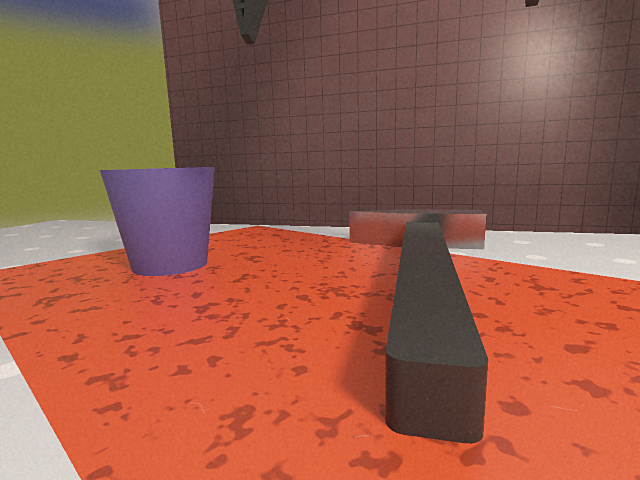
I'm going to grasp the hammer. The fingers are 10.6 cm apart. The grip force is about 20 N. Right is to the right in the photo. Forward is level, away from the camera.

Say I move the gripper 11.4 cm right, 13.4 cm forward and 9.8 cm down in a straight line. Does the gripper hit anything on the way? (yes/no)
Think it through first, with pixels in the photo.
Path of the gripper's tip: (374, 21) to (495, 216)
Height above the table: 12.8 cm to 3.0 cm
Nothing is in the way.
Answer: no
